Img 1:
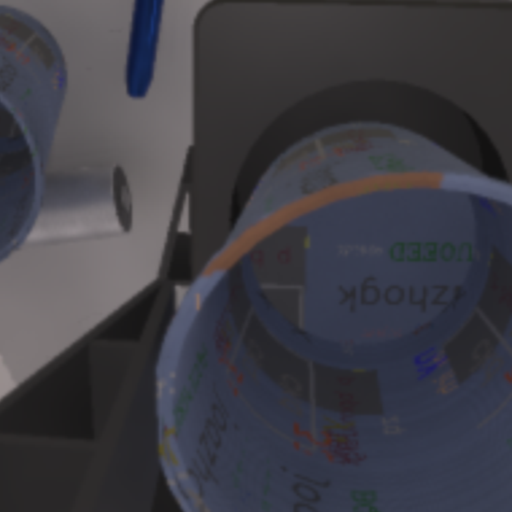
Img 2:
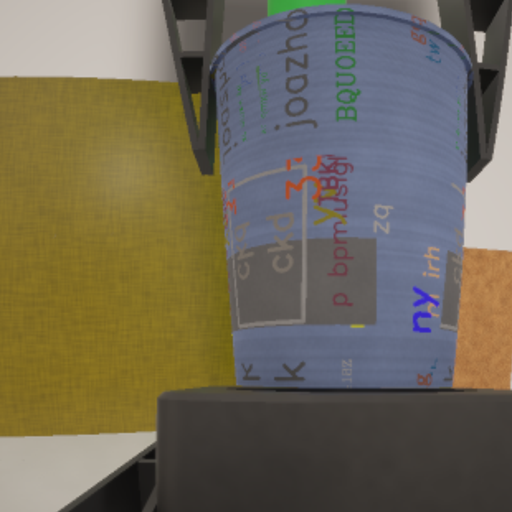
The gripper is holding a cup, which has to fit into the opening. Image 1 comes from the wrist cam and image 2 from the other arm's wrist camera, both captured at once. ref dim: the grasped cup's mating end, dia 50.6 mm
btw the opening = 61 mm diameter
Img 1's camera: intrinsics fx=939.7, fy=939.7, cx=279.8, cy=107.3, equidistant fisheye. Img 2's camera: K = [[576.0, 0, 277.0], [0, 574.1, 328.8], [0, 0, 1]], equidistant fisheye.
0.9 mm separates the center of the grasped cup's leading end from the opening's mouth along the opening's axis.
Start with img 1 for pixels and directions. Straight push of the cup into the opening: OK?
Yes. It's lined up and straight, so push it straight in.
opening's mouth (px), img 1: (373, 221)
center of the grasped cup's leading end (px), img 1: (362, 238)
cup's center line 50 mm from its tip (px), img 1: (387, 333)
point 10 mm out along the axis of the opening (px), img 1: (377, 236)
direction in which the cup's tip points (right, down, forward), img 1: [0.00, -0.18, 0.98]
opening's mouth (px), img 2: (351, 389)
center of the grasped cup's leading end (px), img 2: (344, 386)
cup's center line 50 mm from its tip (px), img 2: (343, 182)
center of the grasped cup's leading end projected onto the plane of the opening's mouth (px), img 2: (344, 390)
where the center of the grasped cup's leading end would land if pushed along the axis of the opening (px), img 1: (362, 237)
